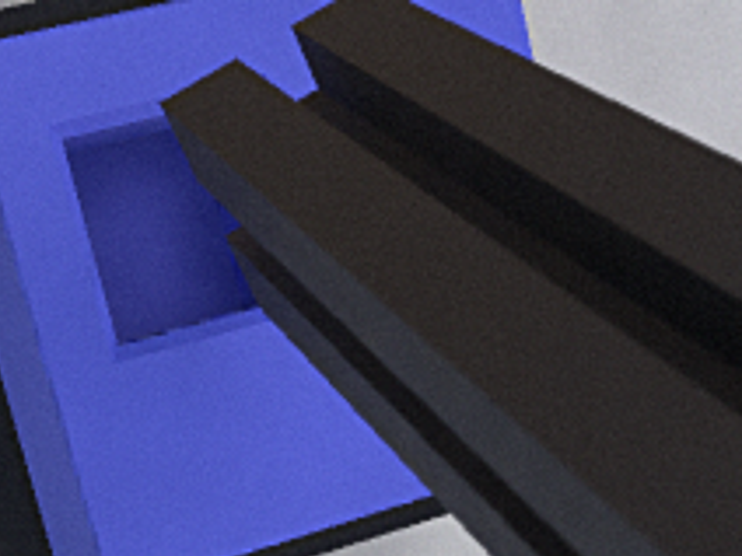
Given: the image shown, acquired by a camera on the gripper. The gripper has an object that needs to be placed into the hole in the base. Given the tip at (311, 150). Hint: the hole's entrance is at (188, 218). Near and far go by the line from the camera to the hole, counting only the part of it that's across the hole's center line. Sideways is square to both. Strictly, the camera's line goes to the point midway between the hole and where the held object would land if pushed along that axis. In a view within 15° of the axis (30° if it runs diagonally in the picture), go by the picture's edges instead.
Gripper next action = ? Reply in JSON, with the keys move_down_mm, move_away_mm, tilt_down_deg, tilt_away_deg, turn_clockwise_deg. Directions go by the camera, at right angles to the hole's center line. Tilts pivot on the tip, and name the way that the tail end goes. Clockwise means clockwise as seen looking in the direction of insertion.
{"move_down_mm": 1.7, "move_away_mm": -1.2, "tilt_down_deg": -18, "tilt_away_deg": 10, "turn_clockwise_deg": 17}

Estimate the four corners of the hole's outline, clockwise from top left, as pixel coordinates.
(65, 137), (255, 91), (305, 295), (122, 346)

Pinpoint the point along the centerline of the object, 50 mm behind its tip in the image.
(540, 326)

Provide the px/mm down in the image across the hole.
10.2

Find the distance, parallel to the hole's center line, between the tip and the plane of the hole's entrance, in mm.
33.5 mm

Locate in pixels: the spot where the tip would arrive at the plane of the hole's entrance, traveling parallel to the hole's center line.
(193, 198)
